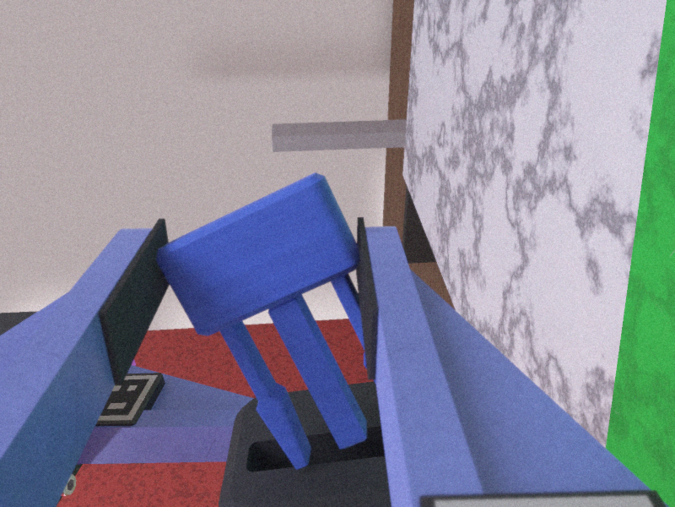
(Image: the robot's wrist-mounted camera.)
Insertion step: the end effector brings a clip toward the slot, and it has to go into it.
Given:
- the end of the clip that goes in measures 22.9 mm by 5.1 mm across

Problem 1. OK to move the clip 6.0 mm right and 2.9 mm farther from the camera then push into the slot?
No. That move goes the wrong way. Tilt the clip's tail end 16° right and 16° closer to the camera, pivoting on its tip. Shift the clip 6.0 mm left and 2.9 mm farther from the camera. Then push it straight in.
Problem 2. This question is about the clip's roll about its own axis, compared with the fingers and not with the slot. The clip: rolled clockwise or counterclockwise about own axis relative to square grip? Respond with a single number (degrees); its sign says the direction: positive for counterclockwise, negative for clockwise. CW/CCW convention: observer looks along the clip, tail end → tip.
-4
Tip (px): (354, 437)
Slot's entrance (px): (319, 448)
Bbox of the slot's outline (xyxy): [245, 425, 394, 473]
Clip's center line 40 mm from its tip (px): (238, 212)
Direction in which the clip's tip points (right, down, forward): [0.43, 0.88, 0.20]
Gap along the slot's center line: 3.8 mm
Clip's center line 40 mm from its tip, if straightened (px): (316, 205)
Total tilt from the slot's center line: 23°
